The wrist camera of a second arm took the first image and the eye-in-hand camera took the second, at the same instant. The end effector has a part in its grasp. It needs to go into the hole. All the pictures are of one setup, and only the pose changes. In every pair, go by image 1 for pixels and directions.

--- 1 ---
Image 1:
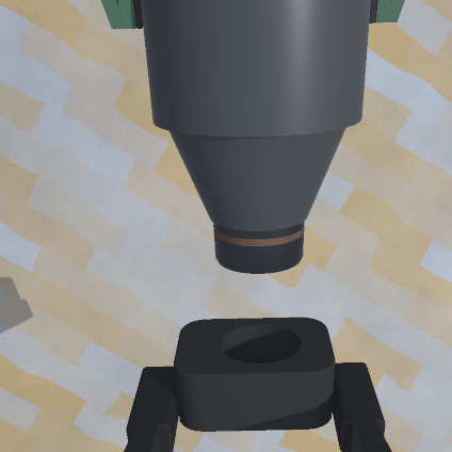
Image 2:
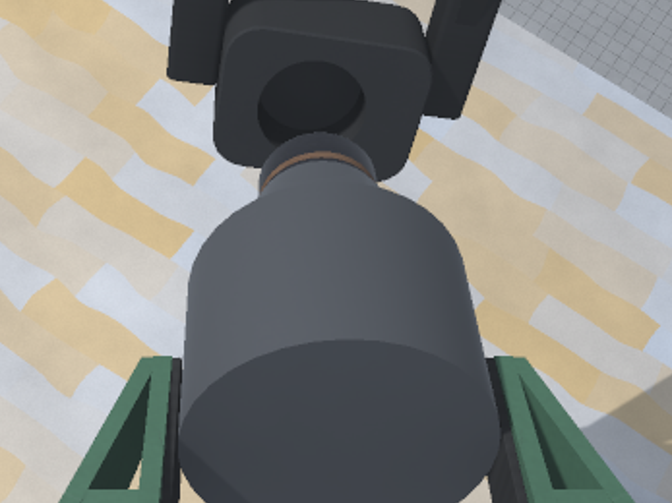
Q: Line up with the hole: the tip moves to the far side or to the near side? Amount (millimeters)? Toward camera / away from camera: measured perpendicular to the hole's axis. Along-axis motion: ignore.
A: 0.0 mm
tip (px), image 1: [259, 258]

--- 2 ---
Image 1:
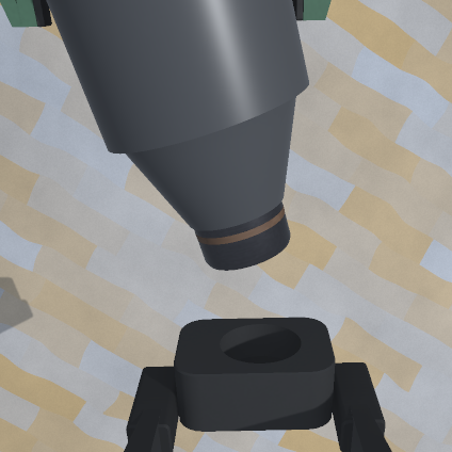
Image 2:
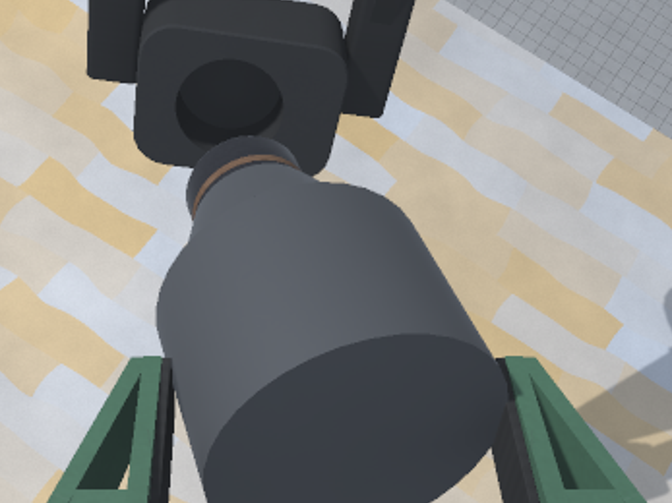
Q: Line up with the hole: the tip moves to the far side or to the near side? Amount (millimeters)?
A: 0.8 mm to the far side
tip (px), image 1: [248, 250]
